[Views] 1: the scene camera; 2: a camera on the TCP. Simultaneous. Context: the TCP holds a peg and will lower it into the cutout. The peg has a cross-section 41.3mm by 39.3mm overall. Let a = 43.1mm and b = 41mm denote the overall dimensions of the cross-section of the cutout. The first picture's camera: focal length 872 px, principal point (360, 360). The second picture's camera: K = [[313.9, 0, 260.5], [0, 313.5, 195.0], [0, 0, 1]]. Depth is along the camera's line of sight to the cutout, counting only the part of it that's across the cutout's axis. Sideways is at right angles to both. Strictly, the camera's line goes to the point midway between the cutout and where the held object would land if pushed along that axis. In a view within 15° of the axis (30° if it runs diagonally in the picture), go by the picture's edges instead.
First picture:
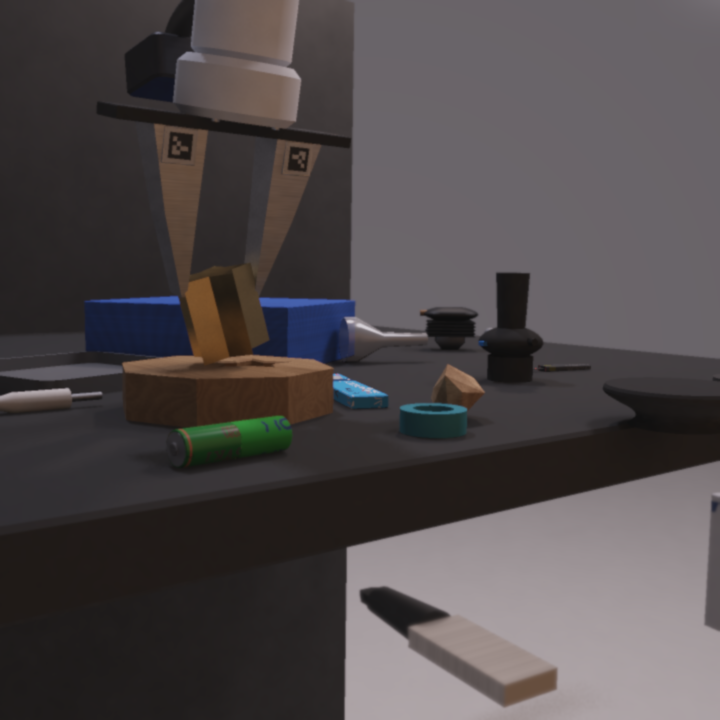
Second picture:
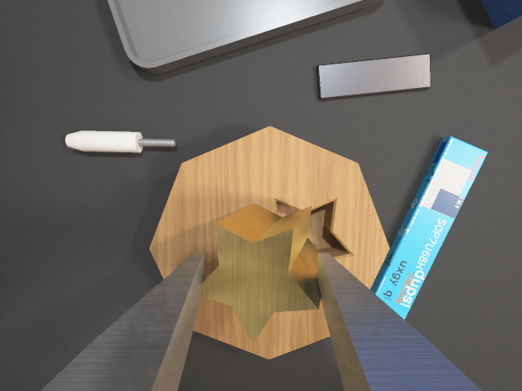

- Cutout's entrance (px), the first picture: (249, 362)
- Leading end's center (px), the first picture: (231, 351)
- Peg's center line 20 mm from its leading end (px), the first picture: (221, 315)
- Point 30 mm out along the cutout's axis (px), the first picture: (249, 307)
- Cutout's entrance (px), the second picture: (304, 239)
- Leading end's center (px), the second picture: (281, 243)
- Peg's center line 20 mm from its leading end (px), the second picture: (270, 257)
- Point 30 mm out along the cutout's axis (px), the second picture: (316, 261)
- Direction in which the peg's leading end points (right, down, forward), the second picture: [0.28, -0.12, 0.95]
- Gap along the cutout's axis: 0.007 m
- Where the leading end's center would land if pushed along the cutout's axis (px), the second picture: (280, 239)
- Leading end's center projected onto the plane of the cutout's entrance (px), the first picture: (231, 364)

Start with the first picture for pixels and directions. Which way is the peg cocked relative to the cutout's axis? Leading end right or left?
Right

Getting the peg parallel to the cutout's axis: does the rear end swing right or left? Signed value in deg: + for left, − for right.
-14

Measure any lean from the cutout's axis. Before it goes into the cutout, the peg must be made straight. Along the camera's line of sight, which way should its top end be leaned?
Away from the camera

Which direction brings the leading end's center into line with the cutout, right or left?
Right

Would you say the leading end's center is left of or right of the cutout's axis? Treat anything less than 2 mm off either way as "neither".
Left

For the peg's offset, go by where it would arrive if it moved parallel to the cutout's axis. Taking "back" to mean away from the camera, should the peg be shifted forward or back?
back

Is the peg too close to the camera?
Yes.

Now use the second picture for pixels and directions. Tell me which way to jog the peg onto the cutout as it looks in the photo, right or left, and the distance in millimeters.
Right, 10 millimeters

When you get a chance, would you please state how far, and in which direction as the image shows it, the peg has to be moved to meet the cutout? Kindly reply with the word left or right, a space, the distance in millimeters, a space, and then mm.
right 10 mm
